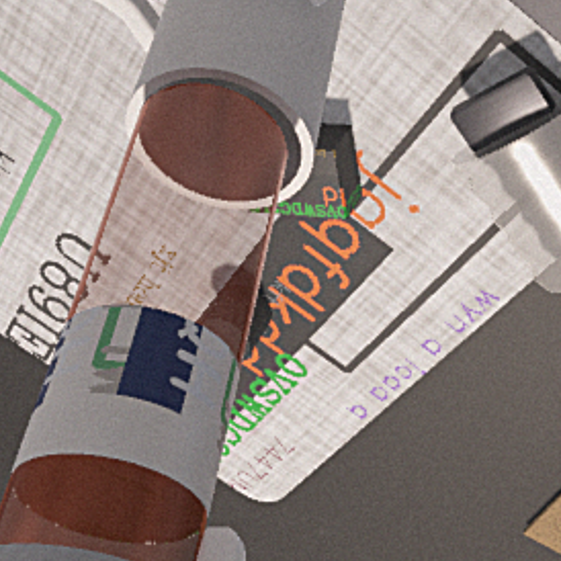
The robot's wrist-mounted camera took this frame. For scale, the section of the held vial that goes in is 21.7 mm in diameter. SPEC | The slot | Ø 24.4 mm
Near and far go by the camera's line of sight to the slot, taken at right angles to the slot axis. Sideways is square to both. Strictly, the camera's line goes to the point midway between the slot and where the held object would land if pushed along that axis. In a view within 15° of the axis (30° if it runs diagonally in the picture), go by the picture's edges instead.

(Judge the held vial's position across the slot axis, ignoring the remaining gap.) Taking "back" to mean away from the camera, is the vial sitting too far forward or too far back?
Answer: too far forward

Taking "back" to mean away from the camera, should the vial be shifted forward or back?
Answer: back

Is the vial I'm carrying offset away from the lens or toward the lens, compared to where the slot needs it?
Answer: It's offset toward the lens.

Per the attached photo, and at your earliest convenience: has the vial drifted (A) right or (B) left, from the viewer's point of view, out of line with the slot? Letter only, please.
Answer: B

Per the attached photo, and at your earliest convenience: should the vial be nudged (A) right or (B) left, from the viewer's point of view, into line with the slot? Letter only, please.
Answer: A

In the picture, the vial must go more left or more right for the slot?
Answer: More right
